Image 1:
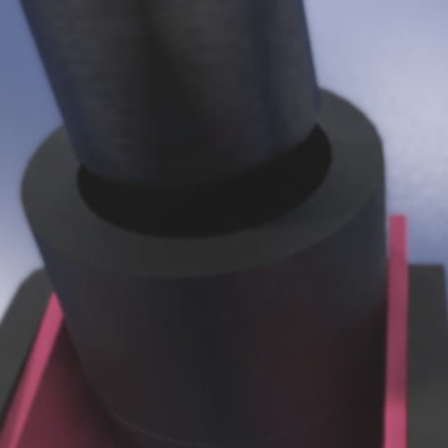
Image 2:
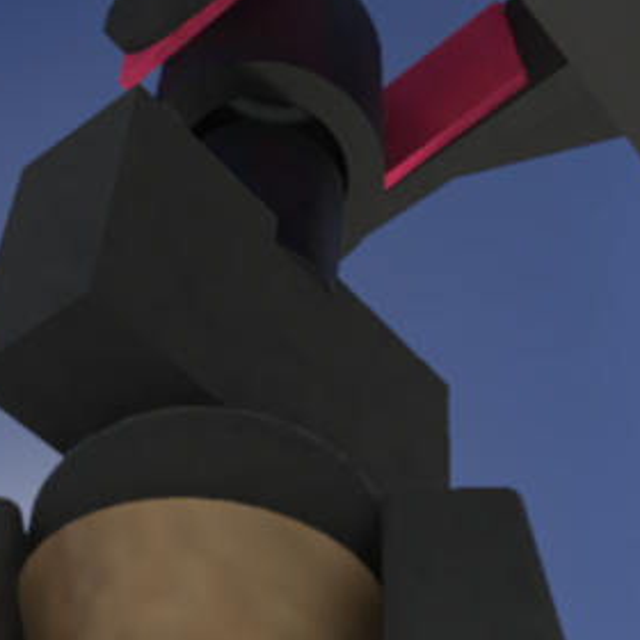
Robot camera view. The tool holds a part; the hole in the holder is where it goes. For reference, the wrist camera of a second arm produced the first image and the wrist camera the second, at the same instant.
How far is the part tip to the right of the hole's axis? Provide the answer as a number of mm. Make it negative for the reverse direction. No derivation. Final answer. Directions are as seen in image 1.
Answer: 0.0

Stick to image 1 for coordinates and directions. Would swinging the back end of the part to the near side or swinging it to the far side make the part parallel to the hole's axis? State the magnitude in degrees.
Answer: Near side, 8°

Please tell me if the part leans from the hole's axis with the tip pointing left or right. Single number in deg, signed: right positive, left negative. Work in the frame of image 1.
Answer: 4

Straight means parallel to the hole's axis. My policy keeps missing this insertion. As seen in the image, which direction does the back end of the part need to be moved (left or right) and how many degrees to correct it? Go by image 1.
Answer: Right, 4 degrees
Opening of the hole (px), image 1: [206, 159]
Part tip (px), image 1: [201, 130]
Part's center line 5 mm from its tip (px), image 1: [178, 44]
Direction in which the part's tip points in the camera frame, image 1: [0.11, 0.79, 0.60]
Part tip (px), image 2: [261, 188]
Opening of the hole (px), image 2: [262, 177]
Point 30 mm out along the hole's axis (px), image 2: [241, 376]
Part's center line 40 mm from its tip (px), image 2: [214, 550]
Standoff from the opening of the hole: 2.0 mm
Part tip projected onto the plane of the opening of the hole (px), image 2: [262, 177]
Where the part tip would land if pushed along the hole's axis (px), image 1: [207, 160]

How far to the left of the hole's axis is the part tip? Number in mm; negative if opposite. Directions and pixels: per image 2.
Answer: 0.0

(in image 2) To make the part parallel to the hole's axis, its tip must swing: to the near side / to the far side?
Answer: Far side

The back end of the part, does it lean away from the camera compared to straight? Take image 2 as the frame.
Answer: Yes
